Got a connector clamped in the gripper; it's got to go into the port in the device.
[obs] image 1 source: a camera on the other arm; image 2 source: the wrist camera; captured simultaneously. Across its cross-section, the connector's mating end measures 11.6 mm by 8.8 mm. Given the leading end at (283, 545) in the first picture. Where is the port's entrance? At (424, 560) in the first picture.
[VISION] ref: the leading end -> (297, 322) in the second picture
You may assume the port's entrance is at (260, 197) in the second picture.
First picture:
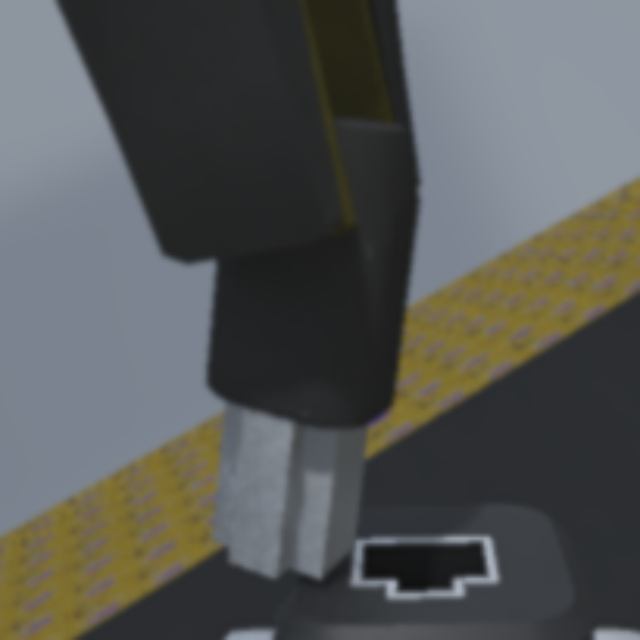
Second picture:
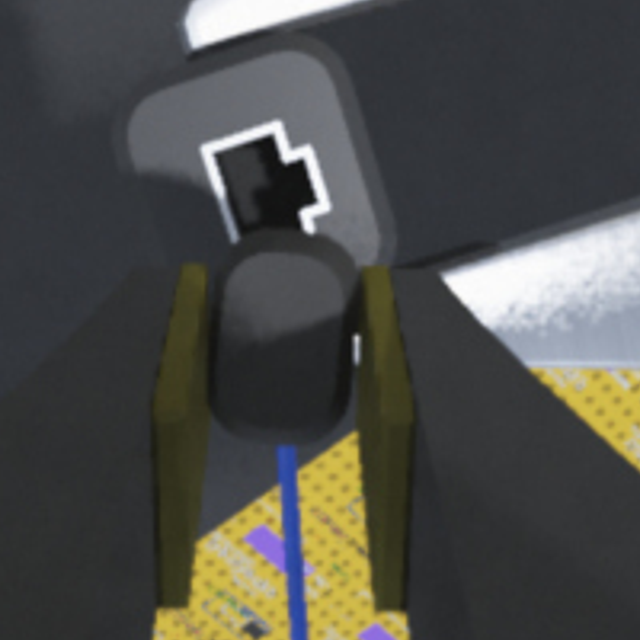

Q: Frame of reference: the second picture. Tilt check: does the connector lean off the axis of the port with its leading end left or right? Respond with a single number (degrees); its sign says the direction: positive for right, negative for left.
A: 1.7
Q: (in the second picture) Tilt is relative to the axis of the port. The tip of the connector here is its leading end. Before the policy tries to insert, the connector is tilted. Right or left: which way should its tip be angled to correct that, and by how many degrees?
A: Left, 1.7 degrees
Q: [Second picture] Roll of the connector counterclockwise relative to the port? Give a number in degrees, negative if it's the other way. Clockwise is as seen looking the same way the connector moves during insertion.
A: -23.5
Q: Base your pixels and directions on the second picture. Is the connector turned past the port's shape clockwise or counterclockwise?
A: clockwise
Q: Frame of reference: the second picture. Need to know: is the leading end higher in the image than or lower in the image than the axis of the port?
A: Lower
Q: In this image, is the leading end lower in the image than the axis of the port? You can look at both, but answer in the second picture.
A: Yes
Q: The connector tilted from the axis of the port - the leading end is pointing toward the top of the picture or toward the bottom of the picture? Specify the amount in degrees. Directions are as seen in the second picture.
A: 7.7 deg down
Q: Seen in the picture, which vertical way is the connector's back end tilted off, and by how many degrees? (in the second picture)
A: Up, 7.7°
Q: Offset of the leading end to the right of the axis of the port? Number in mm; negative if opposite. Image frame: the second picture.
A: 3.8
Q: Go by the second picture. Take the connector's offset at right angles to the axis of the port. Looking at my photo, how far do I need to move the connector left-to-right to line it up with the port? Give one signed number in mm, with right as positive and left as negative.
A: -3.8 mm
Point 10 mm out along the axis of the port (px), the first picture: (423, 461)
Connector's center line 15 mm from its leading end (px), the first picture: (299, 397)
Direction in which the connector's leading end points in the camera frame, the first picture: [-0.13, 0.97, 0.19]
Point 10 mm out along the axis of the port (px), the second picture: (257, 205)
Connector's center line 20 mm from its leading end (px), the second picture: (289, 330)
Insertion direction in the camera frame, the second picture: [0.04, -0.19, 0.98]
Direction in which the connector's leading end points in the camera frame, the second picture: [0.07, -0.06, 1.00]
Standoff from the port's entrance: 1.6 mm
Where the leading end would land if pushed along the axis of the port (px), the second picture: (297, 319)
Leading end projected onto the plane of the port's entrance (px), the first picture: (284, 561)
